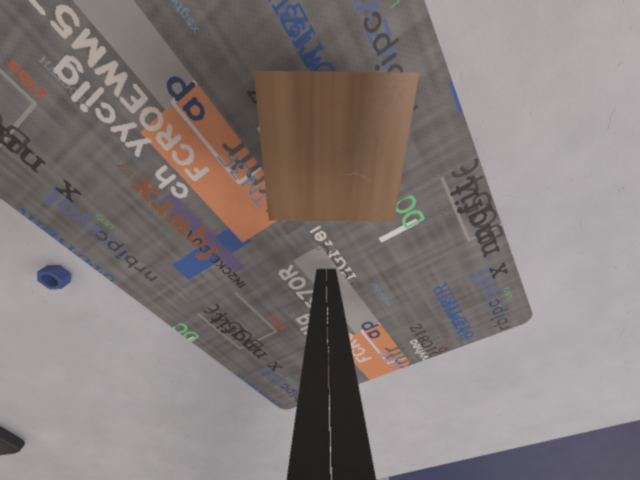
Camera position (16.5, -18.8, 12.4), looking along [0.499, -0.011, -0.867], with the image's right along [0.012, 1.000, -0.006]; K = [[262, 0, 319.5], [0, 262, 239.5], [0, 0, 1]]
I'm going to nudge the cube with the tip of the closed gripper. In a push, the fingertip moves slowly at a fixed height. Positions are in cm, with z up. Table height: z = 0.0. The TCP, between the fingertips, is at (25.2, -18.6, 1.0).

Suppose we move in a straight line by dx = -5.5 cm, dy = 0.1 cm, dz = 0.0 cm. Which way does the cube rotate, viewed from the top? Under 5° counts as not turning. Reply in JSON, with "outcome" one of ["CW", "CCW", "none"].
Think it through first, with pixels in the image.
The push goes from (326, 273) to (328, 172).
In the image, it goes mostly up.
The center of mass is at (331, 143). Projected to the push's height, it's at (330, 138).
The push's line passes through the center of mass.
Pushing up, through the center of mass, slides it with almost no turn.
Answer: {"outcome": "none"}
